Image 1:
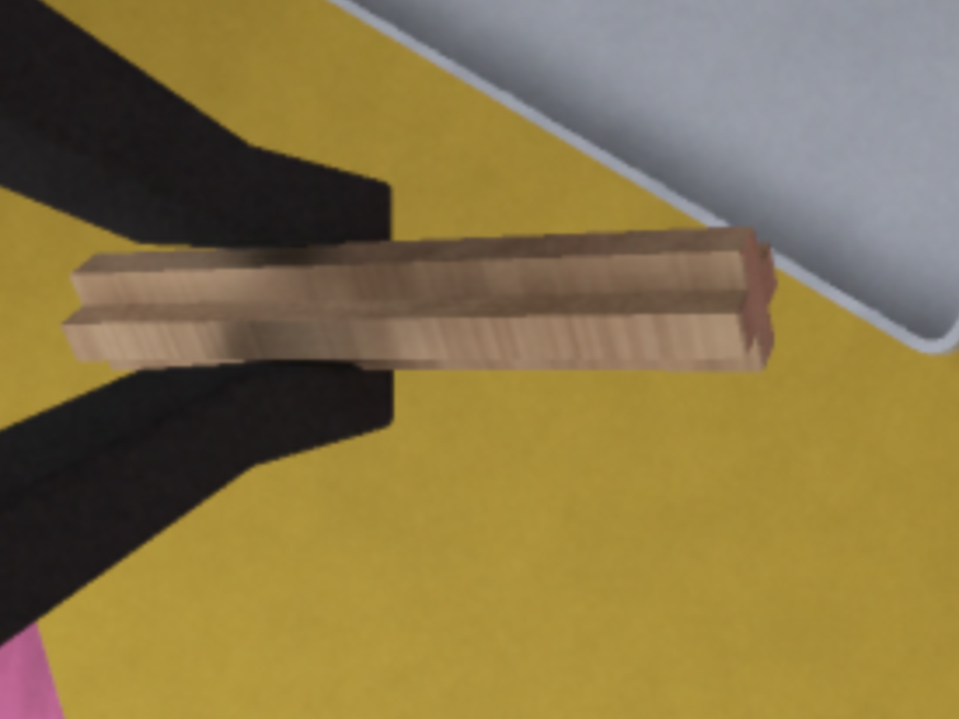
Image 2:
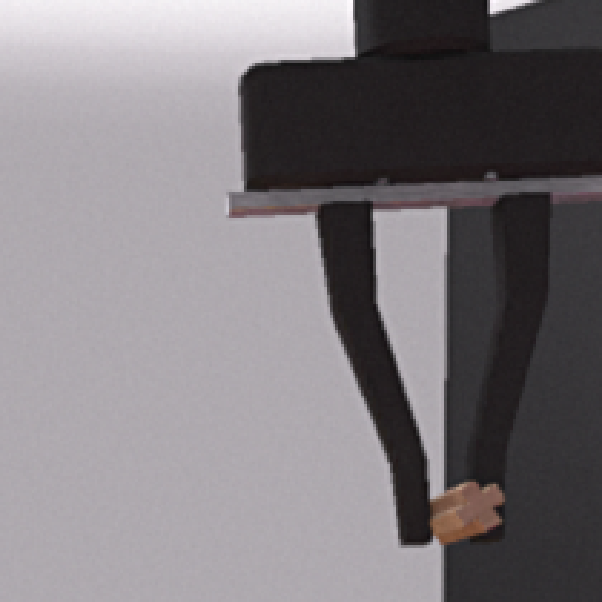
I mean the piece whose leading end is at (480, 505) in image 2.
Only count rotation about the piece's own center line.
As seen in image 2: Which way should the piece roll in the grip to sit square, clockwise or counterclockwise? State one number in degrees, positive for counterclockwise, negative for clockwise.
-31.0
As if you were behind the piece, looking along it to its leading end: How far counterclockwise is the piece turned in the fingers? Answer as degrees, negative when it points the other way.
-31.0
